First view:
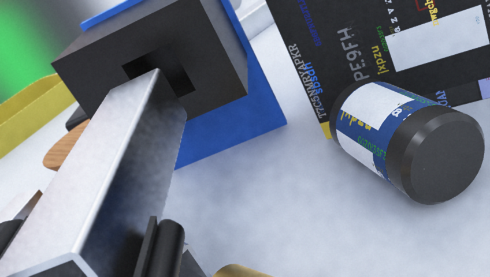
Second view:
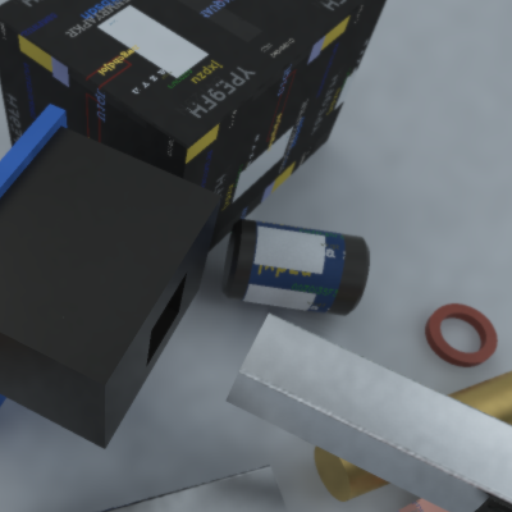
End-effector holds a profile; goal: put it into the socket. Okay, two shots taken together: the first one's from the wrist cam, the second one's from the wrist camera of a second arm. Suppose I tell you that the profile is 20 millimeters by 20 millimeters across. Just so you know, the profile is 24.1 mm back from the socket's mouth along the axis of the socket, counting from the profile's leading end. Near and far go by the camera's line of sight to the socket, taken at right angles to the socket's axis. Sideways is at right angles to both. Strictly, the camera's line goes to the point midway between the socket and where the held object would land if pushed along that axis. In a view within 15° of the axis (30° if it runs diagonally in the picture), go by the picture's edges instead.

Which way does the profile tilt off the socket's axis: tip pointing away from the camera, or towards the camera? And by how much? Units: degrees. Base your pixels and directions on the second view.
0 deg
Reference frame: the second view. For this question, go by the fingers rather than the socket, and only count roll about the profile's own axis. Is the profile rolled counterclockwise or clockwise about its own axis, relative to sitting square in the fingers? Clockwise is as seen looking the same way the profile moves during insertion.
Counterclockwise
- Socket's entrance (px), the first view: (159, 78)
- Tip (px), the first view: (148, 104)
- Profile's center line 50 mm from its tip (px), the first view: (111, 190)
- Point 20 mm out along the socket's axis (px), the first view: (149, 99)
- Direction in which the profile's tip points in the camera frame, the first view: [0.00, -0.49, 0.87]
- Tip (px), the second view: (246, 358)
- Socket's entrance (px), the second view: (166, 320)
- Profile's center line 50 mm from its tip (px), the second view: (425, 444)
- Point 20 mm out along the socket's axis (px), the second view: (232, 352)
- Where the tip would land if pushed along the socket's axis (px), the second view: (166, 319)
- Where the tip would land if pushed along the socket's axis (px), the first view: (160, 77)
